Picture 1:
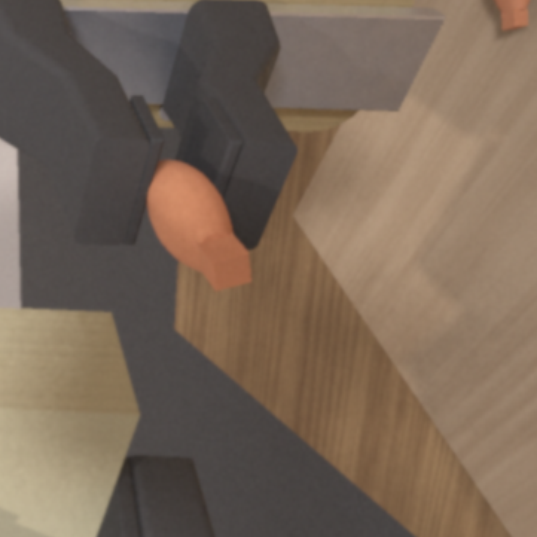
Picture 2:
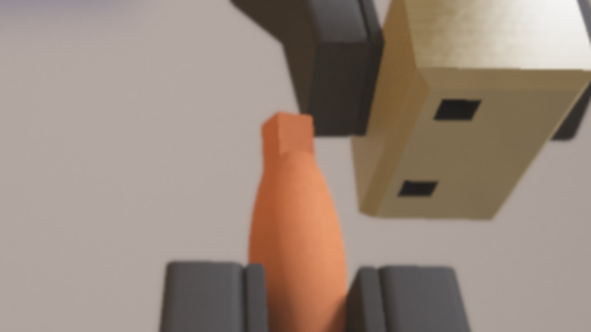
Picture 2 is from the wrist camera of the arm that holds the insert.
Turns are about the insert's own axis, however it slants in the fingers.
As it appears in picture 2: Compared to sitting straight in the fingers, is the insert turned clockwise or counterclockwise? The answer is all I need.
Clockwise

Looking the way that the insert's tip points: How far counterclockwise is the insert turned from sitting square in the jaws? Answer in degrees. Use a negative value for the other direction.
-20

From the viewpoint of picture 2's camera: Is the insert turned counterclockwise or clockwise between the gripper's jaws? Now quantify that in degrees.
20° clockwise

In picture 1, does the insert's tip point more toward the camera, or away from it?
Toward
